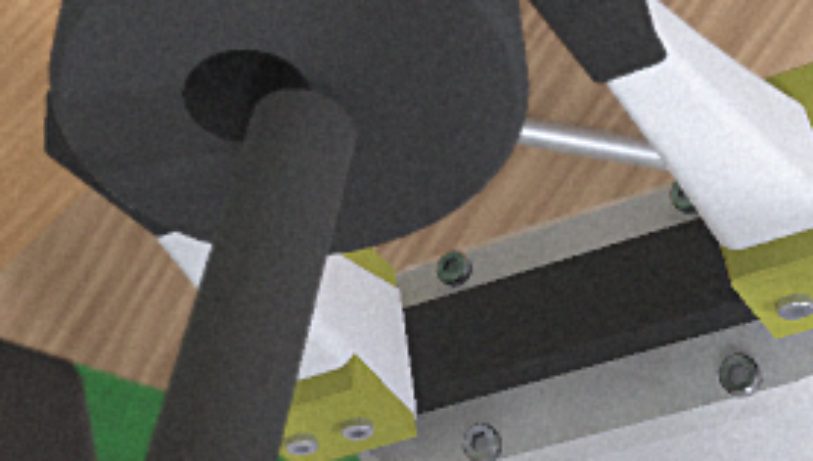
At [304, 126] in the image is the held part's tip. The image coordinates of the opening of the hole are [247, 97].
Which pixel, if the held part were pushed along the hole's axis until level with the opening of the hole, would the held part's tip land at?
[304, 104]
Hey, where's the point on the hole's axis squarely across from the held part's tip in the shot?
[245, 119]
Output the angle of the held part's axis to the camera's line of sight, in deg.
48°
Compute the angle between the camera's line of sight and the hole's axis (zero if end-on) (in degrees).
45°
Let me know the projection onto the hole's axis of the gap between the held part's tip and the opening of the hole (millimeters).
2.9 mm
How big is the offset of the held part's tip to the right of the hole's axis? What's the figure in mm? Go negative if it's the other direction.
5.4
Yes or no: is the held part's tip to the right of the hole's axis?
yes
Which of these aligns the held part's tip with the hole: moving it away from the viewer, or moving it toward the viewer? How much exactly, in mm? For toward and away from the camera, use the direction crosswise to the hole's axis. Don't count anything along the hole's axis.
toward, 0.5 mm
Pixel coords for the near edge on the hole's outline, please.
[248, 49]
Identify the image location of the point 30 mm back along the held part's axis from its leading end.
[225, 407]
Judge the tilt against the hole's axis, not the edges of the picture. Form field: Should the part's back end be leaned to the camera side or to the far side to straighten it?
The back end should be leaned 2° to the camera side.
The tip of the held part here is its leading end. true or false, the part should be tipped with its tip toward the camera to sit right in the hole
false
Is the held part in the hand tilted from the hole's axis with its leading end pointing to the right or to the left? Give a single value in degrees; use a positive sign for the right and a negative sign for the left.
11
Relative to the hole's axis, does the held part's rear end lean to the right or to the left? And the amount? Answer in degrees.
left, 11°
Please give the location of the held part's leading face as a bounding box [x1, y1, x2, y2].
[253, 89, 356, 163]
